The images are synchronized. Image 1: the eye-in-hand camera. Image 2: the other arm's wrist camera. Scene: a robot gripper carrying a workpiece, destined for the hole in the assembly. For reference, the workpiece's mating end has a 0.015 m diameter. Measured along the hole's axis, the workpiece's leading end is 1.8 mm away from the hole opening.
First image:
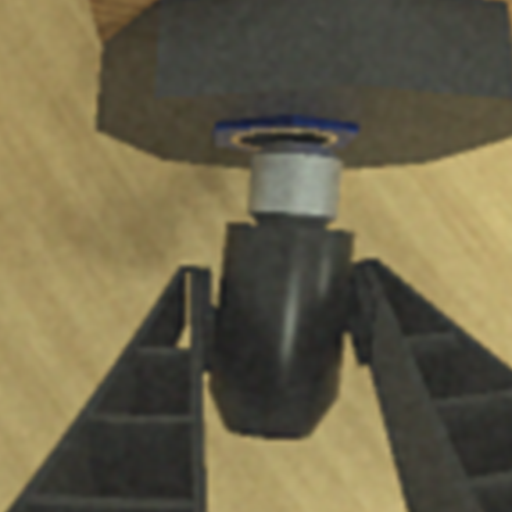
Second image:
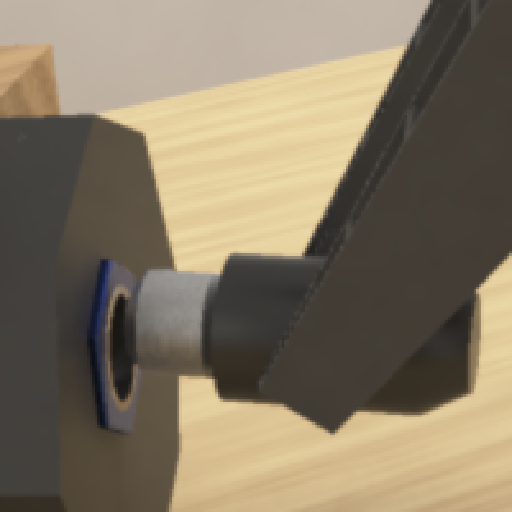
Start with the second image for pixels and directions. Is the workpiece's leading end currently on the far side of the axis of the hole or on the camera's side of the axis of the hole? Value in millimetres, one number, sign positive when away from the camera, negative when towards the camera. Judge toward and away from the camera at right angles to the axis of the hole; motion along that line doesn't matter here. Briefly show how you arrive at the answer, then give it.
The second image: tip at [134, 320], hole at [122, 348]
The first image: tip at [298, 146], hole at [283, 140]
Let g be the gap along the axis, d the offset away from the second image's camera, and s the offset downward in the second image
s ≈ -3.9 mm
In the second image it looks 1.9 mm out along the axis: 0.97 g + 0.24 d = 1.9
In the first image it looks 2.4 mm across the axis (right is positive): 0.88 d - 0.48 s = 2.4
Solving: g = 1.8 mm, d = 0.6 mm
=> 0.6
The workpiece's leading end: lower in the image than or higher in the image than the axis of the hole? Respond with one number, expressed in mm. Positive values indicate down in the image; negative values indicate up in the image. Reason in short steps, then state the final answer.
Tip at [134, 320], hole at [122, 348]
Gap along the axis ≈ 1.8 mm
Pushed straight in, it lands at [122, 320]
Its miss has a component of 27.0 px up in the image
Scale that way ≈ 6.95 px/mm
Offset = 27.0 / 6.95 = 3.9 mm
=> -3.9
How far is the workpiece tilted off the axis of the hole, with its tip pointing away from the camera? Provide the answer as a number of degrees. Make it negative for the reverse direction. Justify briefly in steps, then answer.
If it were straight, the workpiece would be seen about 76° from end-on
It's seen about 74° from end-on
Its rear end leans 76 - 74 = 2° towards the camera, so its tip points away from the camera
=> 2
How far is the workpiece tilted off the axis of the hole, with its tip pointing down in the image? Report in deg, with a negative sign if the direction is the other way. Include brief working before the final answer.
Tip at [134, 320]
30 mm back along its center line: [340, 334]
If it were straight, that would be at [342, 317]
The difference has a component of 17.5 px down in the image
At about 7.12 px/mm, that's 17.5 / 7.12 = 2.5 mm
Its rear end leans asin(2.5 / 30) = 5° that way, so its tip points up in the image
=> -5
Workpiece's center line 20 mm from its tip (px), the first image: [287, 263]
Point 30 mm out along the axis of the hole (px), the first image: [280, 312]
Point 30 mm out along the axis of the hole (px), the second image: [329, 345]
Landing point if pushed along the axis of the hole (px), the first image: [298, 136]
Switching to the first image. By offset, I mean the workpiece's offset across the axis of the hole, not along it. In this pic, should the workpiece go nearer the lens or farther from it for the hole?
Farther
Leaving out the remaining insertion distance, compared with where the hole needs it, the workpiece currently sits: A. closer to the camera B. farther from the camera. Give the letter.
A
